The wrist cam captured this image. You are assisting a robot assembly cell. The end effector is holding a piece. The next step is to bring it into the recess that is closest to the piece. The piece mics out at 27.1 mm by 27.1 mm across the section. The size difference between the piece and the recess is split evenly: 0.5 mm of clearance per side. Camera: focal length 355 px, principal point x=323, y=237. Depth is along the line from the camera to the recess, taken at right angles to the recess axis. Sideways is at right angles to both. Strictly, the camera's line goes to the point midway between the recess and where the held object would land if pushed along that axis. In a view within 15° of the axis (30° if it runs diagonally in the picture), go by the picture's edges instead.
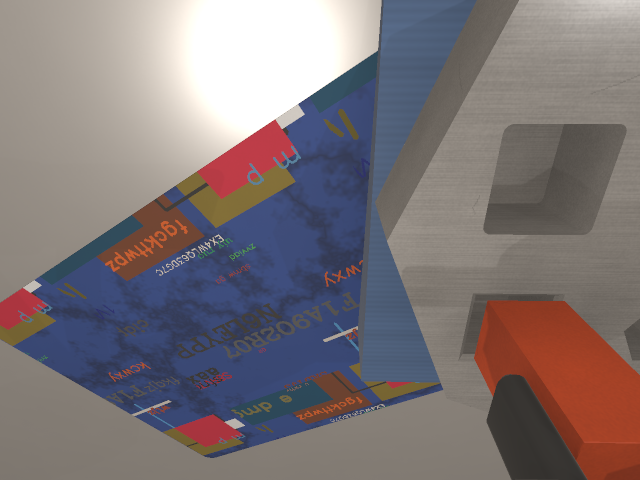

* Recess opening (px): x=508, y=329
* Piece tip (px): x=516, y=330
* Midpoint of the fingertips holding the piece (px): x=563, y=398
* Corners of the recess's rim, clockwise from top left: x=477, y=298, x=557, y=299, x=537, y=358, x=464, y=357
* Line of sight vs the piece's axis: 47°
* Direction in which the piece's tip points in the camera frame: [0.02, -0.43, 0.90]
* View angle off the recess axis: 46°
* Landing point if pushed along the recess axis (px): x=516, y=330
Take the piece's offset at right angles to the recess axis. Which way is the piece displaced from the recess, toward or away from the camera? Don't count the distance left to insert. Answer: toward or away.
away
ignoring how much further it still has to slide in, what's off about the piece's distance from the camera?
it's too far
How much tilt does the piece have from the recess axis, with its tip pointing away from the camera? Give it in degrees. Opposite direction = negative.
0
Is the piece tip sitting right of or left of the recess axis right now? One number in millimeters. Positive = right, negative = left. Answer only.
2.2
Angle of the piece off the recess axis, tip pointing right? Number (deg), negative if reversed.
-1
